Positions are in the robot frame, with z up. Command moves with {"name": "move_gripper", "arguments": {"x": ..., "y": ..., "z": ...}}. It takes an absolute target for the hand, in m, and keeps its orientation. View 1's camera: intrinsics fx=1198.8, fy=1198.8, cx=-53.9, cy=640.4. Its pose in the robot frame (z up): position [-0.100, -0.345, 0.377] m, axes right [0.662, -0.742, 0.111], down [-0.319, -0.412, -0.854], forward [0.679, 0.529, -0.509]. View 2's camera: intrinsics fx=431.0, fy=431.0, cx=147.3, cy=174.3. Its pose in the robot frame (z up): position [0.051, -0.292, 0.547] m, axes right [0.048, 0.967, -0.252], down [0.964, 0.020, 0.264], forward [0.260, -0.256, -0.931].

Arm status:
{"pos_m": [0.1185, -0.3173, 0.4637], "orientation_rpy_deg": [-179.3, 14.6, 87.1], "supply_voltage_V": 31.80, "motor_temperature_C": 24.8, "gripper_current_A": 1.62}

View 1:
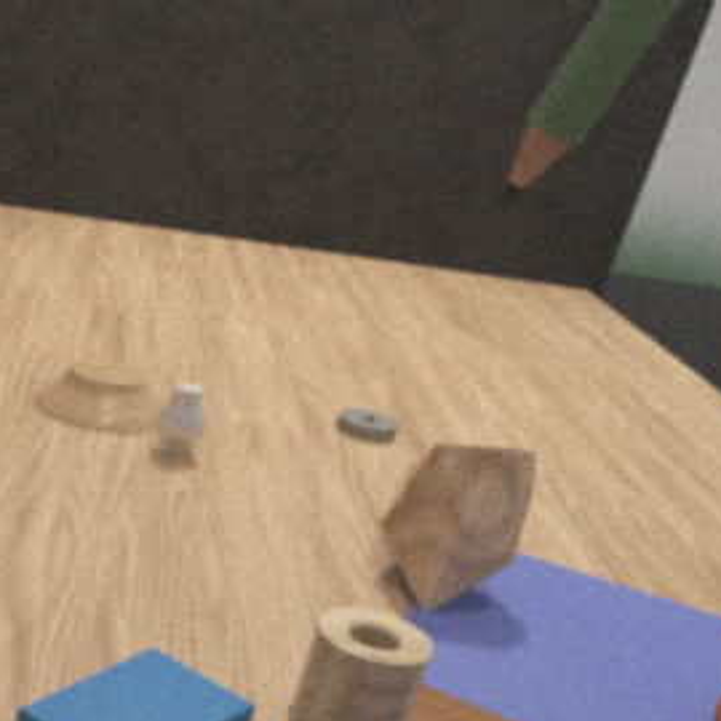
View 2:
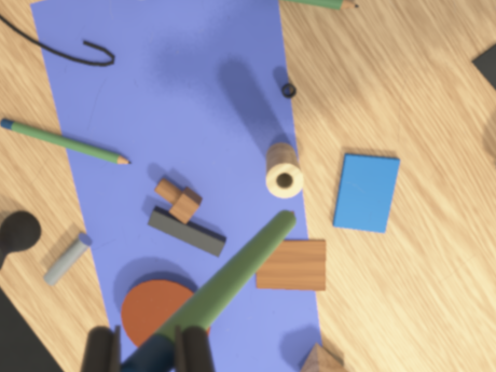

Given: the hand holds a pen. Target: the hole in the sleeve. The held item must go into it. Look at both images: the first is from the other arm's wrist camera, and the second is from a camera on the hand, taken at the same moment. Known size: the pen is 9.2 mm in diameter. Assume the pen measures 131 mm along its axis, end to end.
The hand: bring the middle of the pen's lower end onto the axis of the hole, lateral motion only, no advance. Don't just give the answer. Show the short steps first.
Now at [0.1185, -0.3173, 0.4637]
Move by [0.0108, 0.0001, 0.0000]
x: 0.1185 + 0.0108 = 0.1293
y: -0.3173 + 0.0001 = -0.3172
z: 0.4637 + 0.0000 = 0.4637
Final answer: {"name": "move_gripper", "arguments": {"x": 0.1293, "y": -0.3172, "z": 0.4637}}
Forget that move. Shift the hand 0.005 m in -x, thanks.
{"name": "move_gripper", "arguments": {"x": 0.1135, "y": -0.3173, "z": 0.4637}}
